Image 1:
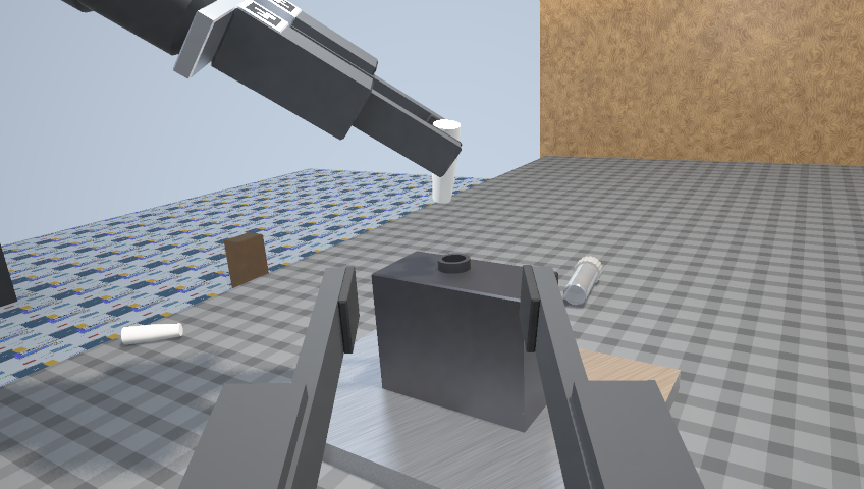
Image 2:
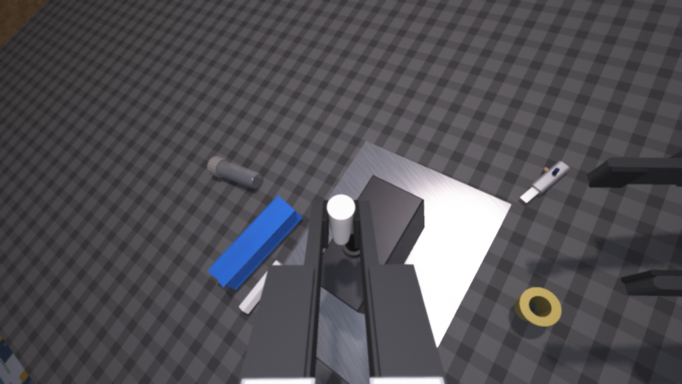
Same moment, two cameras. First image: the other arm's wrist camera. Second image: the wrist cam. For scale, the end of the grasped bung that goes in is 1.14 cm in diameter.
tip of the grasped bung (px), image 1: x=441, y=199
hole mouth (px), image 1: x=453, y=258
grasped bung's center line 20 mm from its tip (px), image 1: x=444, y=159
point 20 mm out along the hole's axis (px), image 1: x=451, y=218
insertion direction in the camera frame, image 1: [0.06, 0.95, 0.31]
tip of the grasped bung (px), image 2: x=341, y=237
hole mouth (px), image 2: x=354, y=242
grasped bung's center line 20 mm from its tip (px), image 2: x=341, y=222
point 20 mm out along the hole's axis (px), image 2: x=347, y=234
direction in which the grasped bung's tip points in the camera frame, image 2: [0.00, 0.49, 0.87]
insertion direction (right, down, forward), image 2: [0.24, 0.38, 0.89]
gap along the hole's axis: 29.4 mm
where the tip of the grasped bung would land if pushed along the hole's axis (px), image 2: x=352, y=249
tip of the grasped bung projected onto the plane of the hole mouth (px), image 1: x=445, y=258
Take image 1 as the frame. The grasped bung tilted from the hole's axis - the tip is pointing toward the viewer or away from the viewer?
away
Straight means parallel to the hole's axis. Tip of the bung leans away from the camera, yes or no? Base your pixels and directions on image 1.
Yes
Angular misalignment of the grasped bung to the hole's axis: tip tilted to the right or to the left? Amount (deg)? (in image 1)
7° left
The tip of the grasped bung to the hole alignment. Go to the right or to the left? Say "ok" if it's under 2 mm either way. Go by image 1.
right
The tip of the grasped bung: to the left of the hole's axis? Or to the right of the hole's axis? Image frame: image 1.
left
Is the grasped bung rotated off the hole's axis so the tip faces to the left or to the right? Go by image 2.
left
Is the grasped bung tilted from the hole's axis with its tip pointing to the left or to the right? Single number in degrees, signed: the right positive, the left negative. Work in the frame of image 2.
-14
